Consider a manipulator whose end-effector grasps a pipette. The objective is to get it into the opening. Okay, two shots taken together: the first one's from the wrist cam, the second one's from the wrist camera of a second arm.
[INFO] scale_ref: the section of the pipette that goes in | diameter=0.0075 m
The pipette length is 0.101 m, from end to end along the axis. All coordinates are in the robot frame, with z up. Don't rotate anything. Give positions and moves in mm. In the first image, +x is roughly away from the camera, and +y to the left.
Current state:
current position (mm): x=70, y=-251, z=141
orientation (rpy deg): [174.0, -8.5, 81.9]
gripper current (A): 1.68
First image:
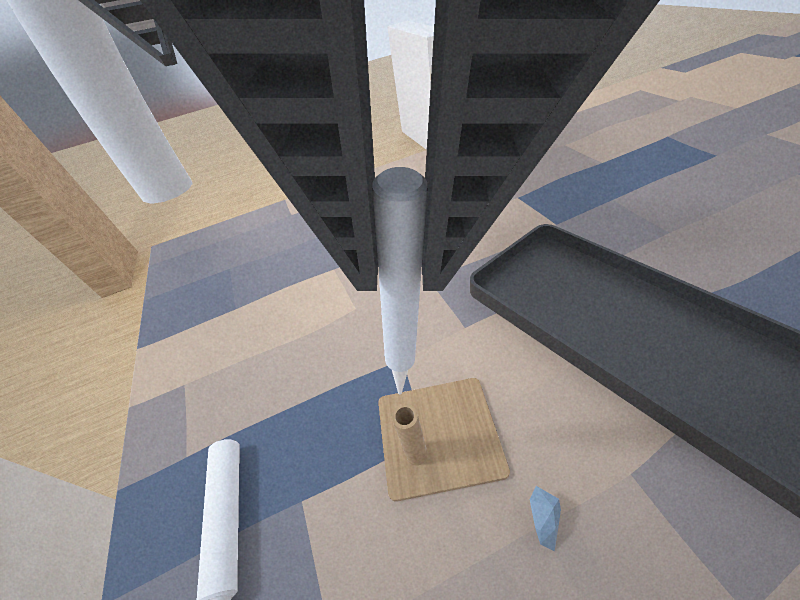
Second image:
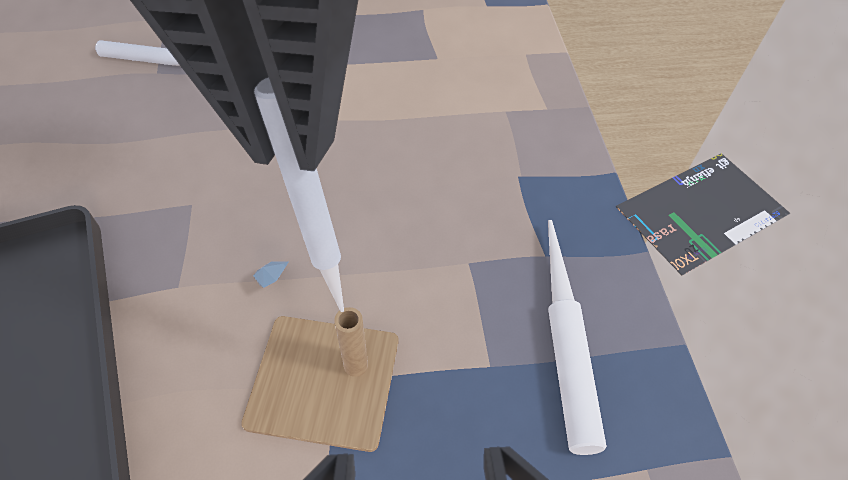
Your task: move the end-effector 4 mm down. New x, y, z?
x=70, y=-251, z=137
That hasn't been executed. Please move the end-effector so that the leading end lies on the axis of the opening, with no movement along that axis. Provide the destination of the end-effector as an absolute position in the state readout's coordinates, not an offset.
x=66, y=-250, z=141
